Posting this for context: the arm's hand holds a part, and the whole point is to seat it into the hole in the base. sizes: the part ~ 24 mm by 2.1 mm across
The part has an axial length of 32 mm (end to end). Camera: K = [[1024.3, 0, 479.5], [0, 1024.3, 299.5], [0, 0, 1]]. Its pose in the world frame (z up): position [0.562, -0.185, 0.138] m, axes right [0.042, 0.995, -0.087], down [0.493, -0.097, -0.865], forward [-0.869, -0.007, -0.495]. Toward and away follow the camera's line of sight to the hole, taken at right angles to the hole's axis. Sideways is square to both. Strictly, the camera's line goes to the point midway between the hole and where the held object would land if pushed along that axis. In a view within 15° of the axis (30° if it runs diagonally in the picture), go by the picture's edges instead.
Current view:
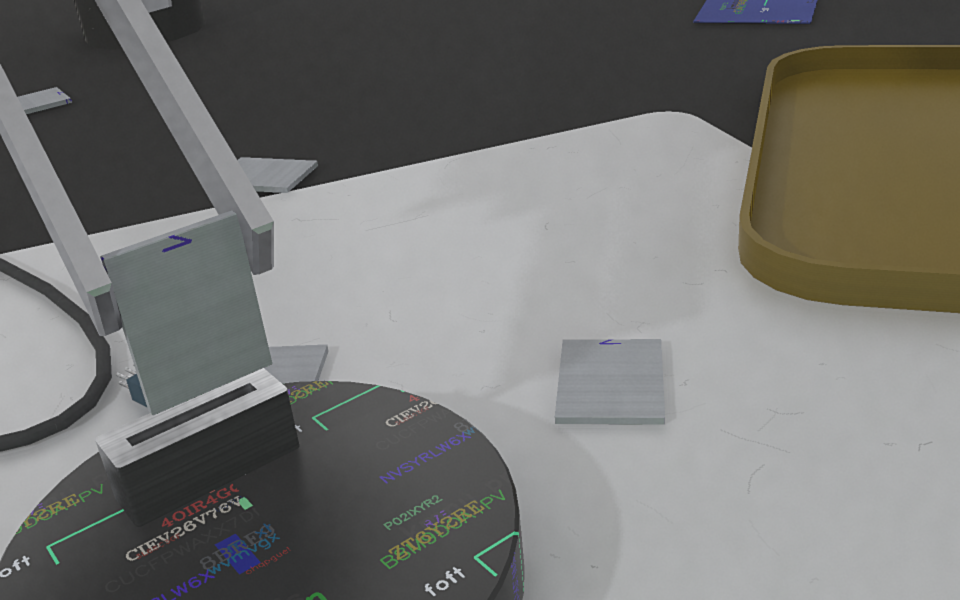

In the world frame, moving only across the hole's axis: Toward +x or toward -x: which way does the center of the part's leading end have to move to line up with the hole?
+x

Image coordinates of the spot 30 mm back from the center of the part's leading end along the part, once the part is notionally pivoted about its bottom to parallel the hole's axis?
(174,243)

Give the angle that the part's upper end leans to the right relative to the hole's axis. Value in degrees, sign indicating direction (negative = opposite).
0

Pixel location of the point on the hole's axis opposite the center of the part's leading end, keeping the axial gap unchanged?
(187,394)

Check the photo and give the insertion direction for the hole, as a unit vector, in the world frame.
[0.00, 0.00, -1.00]

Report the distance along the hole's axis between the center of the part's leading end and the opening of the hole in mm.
4.4 mm

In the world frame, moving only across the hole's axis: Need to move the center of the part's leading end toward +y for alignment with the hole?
no

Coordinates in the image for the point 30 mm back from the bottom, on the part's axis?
(173,244)

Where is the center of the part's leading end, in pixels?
(212,387)

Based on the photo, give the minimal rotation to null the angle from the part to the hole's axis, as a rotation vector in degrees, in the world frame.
[0, 0, 0]

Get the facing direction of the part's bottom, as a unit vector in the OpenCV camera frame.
[0.10, 0.86, 0.50]

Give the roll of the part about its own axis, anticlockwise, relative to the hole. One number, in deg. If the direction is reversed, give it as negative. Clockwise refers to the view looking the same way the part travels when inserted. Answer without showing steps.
-2

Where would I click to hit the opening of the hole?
(193,413)

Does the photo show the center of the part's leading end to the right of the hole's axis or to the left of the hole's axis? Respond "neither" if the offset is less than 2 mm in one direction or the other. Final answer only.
right

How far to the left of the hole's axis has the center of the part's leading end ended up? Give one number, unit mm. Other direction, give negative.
-4.5

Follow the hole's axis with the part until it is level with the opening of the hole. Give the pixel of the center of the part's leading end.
(217,406)

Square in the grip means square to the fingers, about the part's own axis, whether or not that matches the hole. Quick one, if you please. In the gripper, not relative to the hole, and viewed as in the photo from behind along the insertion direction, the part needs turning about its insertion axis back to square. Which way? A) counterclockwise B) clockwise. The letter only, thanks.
B

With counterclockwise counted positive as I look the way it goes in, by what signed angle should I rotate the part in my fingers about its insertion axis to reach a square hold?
-4°
